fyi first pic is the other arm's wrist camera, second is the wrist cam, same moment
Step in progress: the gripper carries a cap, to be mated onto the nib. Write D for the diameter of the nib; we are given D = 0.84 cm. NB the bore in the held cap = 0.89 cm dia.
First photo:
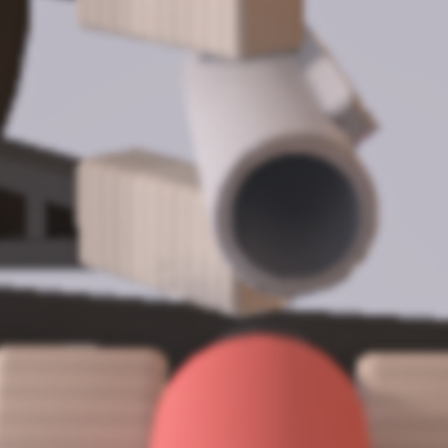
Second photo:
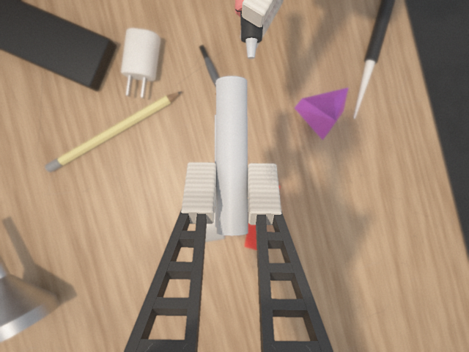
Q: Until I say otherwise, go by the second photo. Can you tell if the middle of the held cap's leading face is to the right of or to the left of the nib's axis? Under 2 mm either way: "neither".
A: left
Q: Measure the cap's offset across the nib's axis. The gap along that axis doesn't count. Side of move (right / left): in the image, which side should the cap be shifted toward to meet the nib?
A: Right
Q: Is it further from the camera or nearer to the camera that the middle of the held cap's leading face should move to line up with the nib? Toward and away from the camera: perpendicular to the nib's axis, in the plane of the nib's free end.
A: nearer
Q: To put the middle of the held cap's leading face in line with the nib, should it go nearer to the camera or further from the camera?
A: nearer
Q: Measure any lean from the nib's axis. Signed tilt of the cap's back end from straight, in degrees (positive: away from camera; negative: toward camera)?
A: -4°
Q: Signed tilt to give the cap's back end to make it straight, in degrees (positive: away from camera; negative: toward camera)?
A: +4°
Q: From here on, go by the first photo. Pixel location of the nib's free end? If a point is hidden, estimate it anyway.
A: [262, 348]
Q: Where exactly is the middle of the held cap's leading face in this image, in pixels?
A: [295, 217]
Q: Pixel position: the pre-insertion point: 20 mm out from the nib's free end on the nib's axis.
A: [263, 264]
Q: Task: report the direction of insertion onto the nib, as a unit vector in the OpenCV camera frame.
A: [0.00, 0.34, -0.94]
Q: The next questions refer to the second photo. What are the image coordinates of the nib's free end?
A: [251, 57]
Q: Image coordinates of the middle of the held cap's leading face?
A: [231, 80]
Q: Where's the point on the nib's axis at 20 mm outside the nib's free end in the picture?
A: [250, 114]
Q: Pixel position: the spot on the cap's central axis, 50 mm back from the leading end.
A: [232, 218]
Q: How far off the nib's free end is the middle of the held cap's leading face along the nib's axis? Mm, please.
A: 8 mm
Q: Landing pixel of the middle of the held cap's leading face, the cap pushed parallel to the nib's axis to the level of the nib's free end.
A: [232, 59]
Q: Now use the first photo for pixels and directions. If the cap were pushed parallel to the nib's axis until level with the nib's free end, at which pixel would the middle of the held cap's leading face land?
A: [296, 247]
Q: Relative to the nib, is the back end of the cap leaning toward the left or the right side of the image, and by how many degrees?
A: Toward the left side, 4 degrees
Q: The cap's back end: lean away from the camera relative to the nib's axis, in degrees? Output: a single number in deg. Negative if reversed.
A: 1
